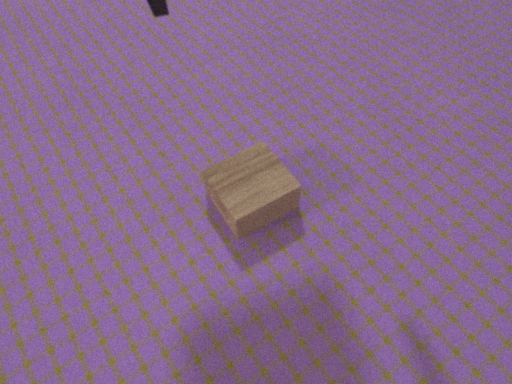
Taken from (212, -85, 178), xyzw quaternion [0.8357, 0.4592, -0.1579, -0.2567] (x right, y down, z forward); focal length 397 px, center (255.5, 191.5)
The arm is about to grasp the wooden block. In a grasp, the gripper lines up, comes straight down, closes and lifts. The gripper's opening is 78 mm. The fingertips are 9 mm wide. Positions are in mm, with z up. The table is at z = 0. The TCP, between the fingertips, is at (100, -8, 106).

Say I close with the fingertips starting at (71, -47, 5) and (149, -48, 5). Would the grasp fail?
No.
